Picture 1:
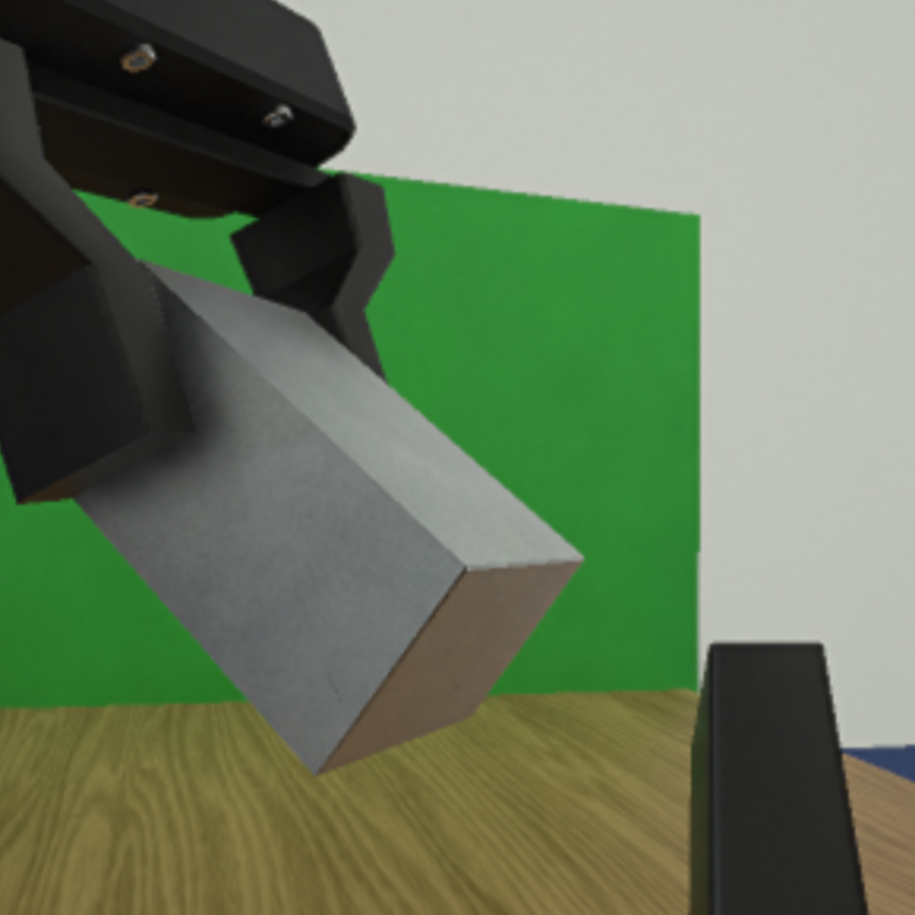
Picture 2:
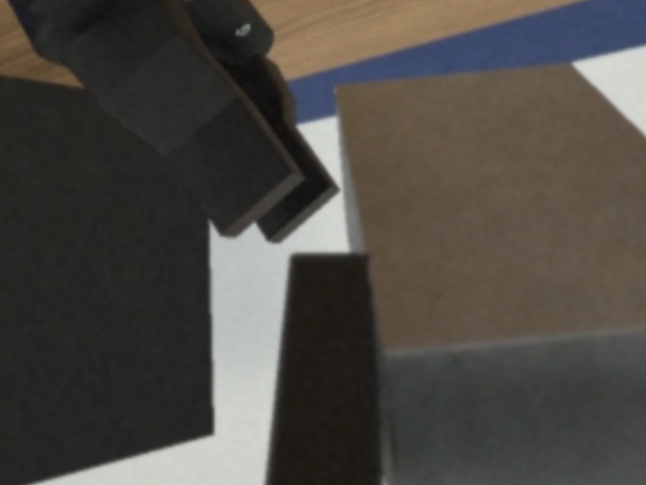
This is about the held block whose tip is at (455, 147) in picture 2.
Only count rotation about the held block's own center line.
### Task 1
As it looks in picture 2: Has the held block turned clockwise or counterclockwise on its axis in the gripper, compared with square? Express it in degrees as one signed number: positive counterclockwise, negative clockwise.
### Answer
5

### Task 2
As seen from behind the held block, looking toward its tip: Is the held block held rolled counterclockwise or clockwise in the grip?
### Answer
Counterclockwise
